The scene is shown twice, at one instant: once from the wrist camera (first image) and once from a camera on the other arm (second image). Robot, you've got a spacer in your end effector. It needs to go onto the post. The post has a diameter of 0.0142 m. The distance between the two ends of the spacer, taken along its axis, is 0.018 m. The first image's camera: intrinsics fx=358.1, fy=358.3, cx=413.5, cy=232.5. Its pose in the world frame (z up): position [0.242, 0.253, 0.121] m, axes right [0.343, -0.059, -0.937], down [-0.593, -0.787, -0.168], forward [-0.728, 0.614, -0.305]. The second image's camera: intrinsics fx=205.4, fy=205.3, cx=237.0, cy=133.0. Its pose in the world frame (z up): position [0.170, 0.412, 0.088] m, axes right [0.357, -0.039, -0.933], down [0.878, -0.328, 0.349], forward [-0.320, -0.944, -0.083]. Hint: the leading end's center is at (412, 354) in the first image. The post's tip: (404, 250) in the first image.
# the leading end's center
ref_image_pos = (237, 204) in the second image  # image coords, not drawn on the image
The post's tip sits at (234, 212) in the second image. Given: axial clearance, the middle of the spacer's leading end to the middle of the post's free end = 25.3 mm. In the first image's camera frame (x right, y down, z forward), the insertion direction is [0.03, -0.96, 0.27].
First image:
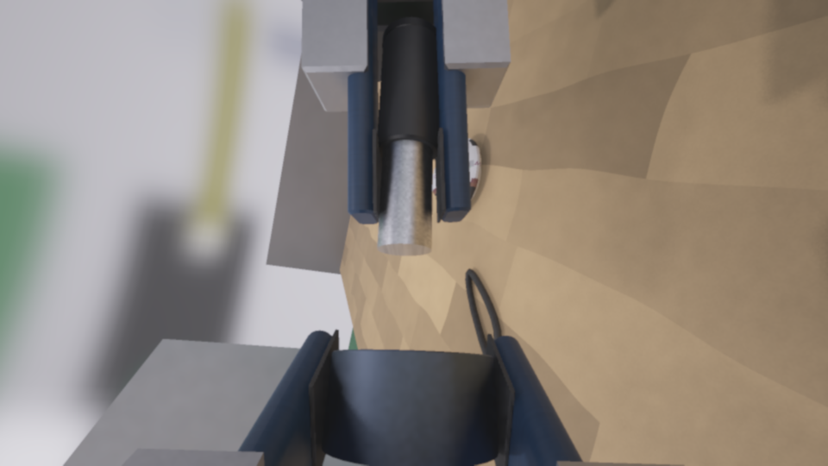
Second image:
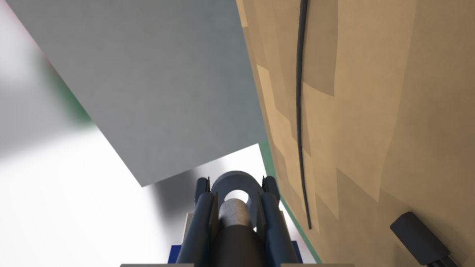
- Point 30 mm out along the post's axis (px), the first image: (400, 373)
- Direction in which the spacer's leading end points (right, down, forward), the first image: [0.03, -0.93, 0.36]
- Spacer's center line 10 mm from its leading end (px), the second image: (236, 199)
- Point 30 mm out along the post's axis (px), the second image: (232, 191)
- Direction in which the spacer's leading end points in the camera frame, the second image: [0.05, -0.04, -1.00]
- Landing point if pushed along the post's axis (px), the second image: (240, 225)
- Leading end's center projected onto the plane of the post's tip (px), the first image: (415, 244)
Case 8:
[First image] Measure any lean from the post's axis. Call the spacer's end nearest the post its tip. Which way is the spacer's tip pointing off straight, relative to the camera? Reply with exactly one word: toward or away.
away
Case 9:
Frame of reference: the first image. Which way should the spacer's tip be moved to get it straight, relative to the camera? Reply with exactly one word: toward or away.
toward
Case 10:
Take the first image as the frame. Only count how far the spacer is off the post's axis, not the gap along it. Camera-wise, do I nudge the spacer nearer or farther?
farther
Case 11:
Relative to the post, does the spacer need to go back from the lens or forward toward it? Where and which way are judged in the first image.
Back from the lens, 6.1 mm.
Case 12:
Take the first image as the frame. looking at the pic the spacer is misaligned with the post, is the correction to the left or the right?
to the left
